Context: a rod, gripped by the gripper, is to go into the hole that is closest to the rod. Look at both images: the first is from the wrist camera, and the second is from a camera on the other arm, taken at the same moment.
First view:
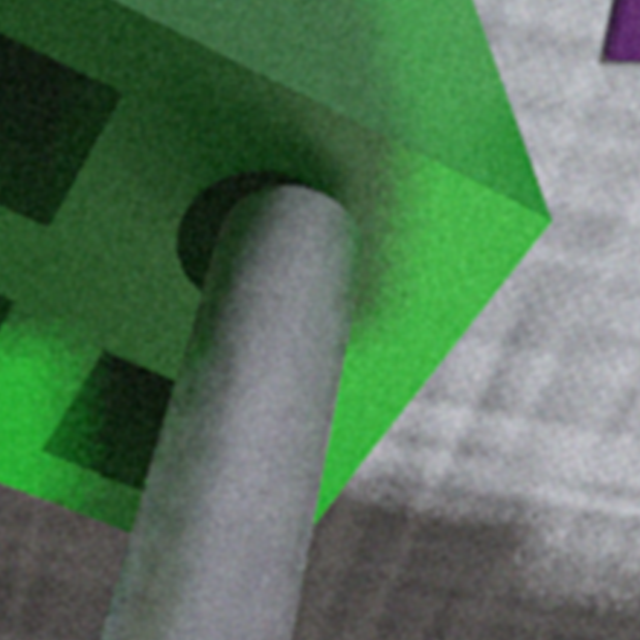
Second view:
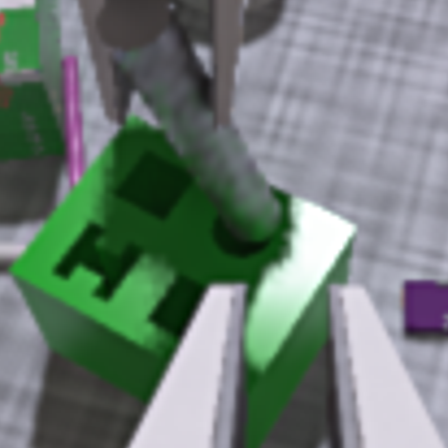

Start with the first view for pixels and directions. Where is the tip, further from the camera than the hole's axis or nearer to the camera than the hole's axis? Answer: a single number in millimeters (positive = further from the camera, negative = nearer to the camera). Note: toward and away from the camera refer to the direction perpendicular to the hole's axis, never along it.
-1.4

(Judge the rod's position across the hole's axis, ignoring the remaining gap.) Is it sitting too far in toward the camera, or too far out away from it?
Too far in toward the camera

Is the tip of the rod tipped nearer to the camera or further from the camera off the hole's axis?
nearer

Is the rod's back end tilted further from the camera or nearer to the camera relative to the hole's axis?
further

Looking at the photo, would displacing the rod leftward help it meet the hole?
Yes

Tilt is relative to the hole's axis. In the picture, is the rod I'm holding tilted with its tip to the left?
No
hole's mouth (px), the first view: [255, 242]
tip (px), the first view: [290, 248]
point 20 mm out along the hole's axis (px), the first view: [267, 357]
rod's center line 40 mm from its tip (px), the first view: [220, 538]
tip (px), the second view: [254, 216]
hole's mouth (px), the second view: [242, 230]
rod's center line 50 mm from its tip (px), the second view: [201, 129]
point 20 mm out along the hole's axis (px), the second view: [239, 193]
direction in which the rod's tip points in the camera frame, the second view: [0.21, 0.39, 0.90]
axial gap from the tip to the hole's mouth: 4.4 mm
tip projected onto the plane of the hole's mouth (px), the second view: [254, 224]
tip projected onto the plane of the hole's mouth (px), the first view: [287, 225]

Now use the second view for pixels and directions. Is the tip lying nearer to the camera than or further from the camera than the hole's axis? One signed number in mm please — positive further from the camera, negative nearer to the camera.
+1.5

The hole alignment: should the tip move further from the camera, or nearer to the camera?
nearer

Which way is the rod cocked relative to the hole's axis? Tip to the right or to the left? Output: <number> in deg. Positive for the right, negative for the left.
+12.4

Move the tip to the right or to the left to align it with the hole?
left

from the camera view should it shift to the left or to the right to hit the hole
to the left
